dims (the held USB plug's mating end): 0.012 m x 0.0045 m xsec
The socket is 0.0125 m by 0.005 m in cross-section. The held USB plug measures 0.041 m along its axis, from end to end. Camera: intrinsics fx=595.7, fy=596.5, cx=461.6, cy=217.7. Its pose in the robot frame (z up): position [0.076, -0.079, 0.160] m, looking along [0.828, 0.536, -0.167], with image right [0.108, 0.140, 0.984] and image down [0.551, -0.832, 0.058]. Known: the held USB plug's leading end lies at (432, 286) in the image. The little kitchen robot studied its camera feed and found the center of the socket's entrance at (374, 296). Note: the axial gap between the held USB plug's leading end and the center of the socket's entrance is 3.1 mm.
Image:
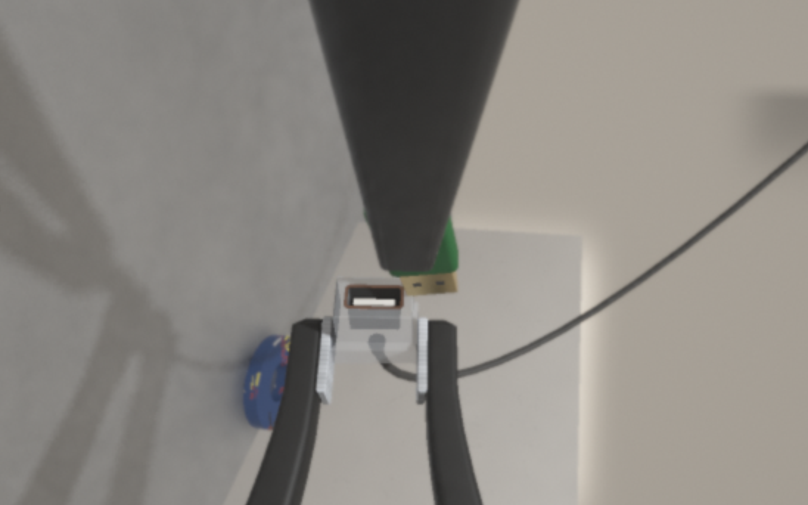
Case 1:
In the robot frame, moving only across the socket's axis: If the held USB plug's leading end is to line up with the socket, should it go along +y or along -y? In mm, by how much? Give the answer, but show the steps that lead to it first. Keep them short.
Move right ≈ -13.6 mm, along [0.20, 0.17, 0.96]
Move to the far side ≈ -1.2 mm, along [0.05, 0.98, -0.19]
y: -13.6 × 0.17 + -1.2 × 0.98 = -3.5 mm
Answer: 3.5 mm -y

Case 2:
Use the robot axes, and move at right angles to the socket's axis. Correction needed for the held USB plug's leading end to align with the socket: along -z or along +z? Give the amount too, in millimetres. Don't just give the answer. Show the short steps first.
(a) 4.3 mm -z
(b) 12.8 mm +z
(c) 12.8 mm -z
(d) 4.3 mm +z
Move right ≈ -13.6 mm, along [0.20, 0.17, 0.96]
Move to the far side ≈ -1.2 mm, along [0.05, 0.98, -0.19]
z: -13.6 × 0.96 + -1.2 × -0.19 = -12.8 mm
Answer: c

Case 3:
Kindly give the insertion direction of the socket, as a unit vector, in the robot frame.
[0.98, -0.09, -0.18]

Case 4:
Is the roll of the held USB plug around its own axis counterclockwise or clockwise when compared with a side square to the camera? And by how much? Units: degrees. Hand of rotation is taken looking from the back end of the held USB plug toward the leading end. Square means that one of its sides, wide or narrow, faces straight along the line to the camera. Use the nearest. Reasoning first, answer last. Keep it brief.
Across its leading end, its midline runs from (407, 288) to (457, 284)
Square to the camera, that would run from (408, 294) to (456, 278)
So it's rolled about 16° clockwise
Answer: 16° clockwise

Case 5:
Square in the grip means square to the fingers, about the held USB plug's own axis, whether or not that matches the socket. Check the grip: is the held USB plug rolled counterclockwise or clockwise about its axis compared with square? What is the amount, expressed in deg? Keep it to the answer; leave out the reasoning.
0°

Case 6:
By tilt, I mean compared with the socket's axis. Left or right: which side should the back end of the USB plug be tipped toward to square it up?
Right

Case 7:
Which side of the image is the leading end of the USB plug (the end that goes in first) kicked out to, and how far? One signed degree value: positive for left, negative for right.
-11°

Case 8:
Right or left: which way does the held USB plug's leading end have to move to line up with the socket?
left

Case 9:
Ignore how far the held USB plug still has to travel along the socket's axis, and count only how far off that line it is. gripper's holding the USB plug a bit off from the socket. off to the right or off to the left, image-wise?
to the right

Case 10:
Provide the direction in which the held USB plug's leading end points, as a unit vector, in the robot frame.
[1.00, 0.01, 0.00]

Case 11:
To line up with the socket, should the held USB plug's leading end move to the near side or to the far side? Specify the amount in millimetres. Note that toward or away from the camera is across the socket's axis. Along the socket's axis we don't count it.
1.2 mm to the near side

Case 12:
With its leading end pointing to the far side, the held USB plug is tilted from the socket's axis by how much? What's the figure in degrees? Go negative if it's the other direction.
4
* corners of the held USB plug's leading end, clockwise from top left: (407, 279), (457, 275), (457, 292), (407, 296)
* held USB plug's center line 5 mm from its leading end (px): (429, 276)
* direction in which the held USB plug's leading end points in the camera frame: [0.11, 0.54, 0.83]
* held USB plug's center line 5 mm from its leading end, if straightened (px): (433, 275)
